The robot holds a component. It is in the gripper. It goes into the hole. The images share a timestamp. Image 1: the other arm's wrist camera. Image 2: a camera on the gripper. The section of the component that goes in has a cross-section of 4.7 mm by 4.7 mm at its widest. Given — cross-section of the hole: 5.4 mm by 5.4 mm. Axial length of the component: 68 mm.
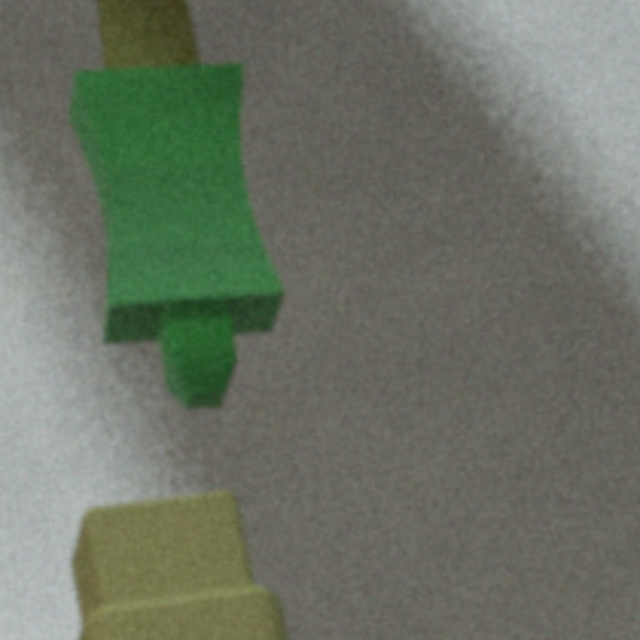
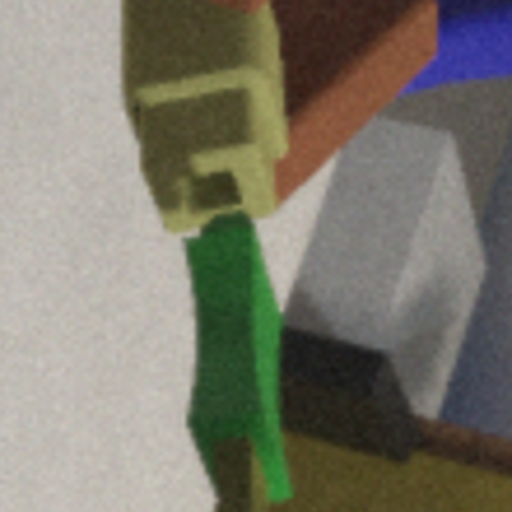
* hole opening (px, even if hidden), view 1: (150,526)
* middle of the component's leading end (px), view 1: (206,400)
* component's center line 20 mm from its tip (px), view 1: (166,157)
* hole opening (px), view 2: (209,193)
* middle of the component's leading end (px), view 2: (231,221)
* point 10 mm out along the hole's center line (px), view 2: (213,278)
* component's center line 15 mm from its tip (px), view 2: (236,355)
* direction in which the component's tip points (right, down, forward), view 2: [0.03, -0.81, 0.59]
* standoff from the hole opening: 7.9 mm
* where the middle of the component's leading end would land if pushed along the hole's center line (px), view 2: (227,153)
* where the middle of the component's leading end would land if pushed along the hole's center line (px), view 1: (226,502)
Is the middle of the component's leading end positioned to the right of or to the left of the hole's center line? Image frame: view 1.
right
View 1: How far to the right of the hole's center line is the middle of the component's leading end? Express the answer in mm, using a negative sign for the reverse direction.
5.7
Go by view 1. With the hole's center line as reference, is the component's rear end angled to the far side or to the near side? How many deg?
1° to the far side
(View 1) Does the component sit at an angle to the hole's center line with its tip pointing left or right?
left
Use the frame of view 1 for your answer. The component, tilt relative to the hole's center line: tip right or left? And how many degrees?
2° left
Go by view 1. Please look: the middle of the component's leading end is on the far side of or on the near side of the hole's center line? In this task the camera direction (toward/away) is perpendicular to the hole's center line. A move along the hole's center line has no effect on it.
near side
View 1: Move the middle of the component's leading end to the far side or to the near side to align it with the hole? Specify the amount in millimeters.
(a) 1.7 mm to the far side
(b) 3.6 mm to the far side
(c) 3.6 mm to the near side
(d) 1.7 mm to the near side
a
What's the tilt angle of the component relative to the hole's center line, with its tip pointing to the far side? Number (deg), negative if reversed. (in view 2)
2
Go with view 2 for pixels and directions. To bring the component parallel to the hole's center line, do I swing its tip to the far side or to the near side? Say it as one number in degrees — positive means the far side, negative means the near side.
-2
